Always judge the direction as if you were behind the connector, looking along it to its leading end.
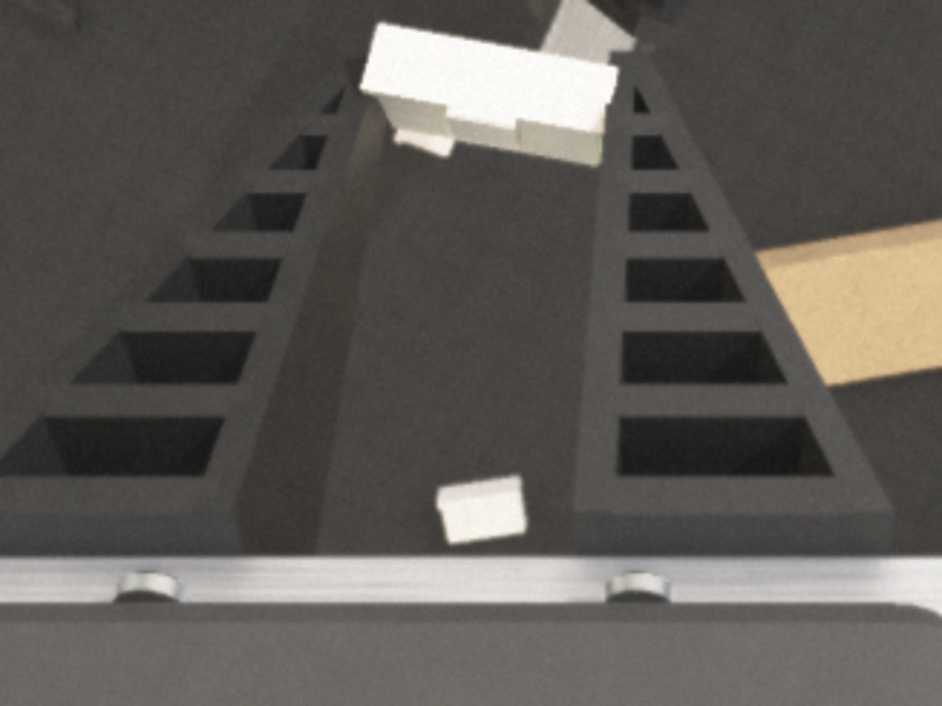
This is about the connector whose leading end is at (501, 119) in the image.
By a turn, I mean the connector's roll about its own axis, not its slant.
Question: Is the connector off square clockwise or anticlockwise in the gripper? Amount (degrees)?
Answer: 10° clockwise
